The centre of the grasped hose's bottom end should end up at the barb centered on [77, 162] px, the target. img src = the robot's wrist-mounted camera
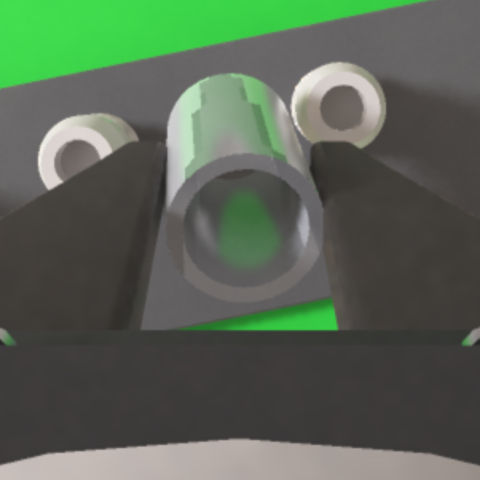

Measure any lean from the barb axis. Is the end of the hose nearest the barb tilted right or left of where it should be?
left
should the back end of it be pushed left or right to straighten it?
left
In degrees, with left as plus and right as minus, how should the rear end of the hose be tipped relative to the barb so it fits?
+4°
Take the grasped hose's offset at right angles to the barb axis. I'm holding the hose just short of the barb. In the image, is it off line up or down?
up
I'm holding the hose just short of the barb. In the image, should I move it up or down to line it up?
down
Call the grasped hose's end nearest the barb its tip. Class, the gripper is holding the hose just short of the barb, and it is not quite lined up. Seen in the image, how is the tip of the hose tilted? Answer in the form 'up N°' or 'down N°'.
up 16°
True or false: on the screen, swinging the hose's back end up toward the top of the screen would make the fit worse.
False
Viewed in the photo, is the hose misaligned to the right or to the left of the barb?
Right
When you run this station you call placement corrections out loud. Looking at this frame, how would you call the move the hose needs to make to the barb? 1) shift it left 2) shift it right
1
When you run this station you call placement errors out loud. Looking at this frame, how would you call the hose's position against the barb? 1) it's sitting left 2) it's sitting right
2
